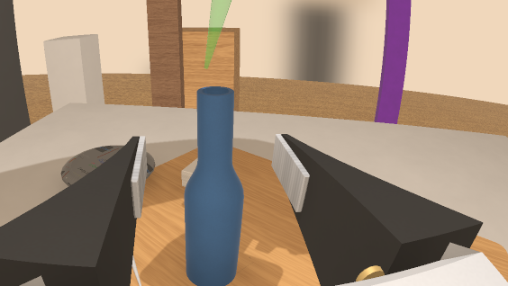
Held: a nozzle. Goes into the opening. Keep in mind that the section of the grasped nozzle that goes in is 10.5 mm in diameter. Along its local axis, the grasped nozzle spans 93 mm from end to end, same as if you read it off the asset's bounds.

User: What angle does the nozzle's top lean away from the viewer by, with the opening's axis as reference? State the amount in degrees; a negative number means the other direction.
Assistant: -8
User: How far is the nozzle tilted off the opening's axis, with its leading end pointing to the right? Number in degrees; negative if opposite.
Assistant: -13
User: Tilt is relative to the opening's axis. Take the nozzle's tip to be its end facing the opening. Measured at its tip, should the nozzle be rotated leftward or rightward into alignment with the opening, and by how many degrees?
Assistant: Rightward, 13°
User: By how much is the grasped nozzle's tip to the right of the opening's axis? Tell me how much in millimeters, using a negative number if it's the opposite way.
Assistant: -5.1
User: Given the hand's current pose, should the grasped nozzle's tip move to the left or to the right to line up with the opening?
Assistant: right
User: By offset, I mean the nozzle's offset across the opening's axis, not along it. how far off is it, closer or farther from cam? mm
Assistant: farther, 3.8 mm
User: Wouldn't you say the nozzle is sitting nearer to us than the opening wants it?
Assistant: No
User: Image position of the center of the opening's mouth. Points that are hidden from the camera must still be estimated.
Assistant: (215, 90)
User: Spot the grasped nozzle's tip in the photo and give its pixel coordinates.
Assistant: (206, 68)
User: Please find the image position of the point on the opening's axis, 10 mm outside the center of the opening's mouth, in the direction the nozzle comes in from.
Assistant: (215, 72)
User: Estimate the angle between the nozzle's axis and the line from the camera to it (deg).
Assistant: 71°
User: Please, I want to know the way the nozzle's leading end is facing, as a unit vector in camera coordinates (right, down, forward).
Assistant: [-0.17, 0.84, 0.52]
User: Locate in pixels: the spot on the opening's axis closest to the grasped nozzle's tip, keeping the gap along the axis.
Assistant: (215, 69)
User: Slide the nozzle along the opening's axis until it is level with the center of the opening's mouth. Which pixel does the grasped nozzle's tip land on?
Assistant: (206, 88)
